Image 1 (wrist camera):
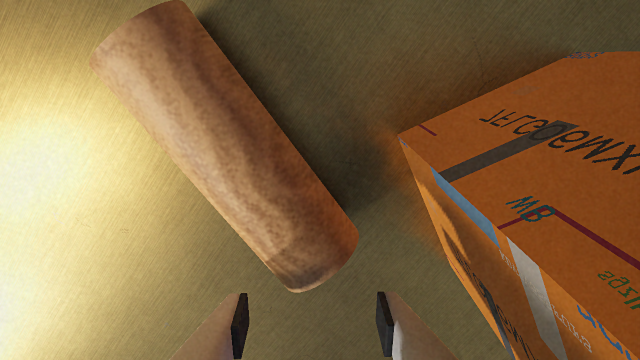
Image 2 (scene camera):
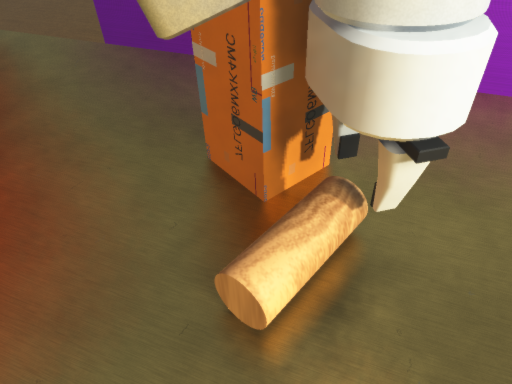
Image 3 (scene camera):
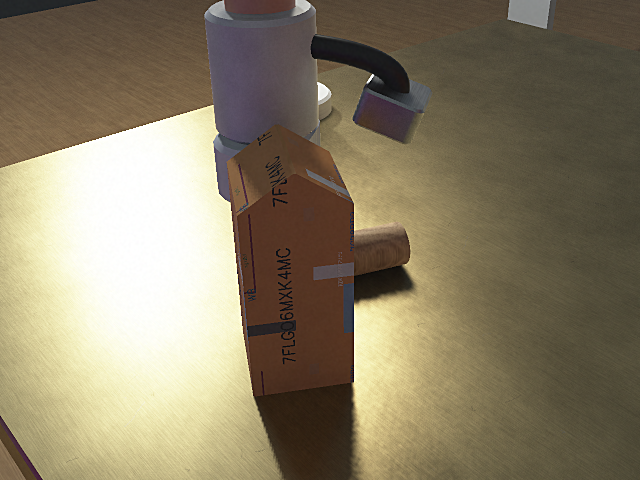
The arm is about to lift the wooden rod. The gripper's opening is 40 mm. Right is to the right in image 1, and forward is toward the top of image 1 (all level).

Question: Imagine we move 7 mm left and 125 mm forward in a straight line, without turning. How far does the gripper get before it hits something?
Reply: About 12 mm
